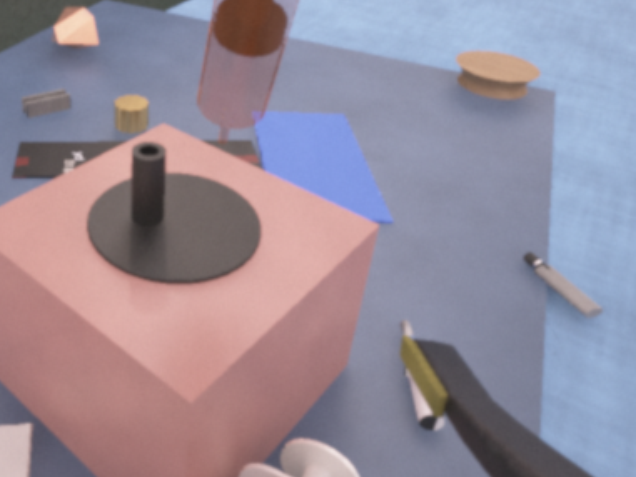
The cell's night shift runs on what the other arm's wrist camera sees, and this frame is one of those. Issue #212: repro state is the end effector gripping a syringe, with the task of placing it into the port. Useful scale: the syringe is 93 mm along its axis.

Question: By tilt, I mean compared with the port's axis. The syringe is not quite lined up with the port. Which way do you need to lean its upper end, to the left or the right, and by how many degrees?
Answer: To the left, 4°
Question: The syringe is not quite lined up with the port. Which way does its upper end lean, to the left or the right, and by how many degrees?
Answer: To the right, 4°
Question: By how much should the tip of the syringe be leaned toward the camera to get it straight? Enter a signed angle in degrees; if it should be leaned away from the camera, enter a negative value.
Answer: 20°
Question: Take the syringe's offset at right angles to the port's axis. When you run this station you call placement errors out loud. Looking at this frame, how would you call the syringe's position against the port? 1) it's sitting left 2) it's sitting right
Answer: 2
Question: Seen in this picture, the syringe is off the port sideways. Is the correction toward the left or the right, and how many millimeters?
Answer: Toward the left, 23.8 mm
